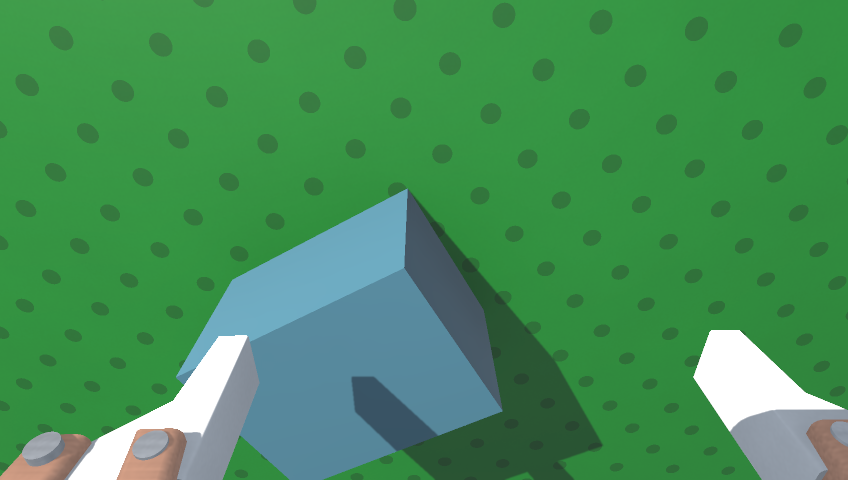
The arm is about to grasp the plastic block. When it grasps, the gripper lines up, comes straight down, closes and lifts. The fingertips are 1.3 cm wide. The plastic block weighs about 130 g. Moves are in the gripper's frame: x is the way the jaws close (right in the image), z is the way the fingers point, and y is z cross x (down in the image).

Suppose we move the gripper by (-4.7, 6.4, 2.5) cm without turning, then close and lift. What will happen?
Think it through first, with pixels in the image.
Open fingertips: (160, 460) and (449, 456)
Their height above the table: 3.5 cm
Way in: clear.
The fingers overlap it by 0.8 cm from their tips.
They meet a corner or a slope.
That's too steep for friction to hold.
Answer: It slips out as the fingers close.
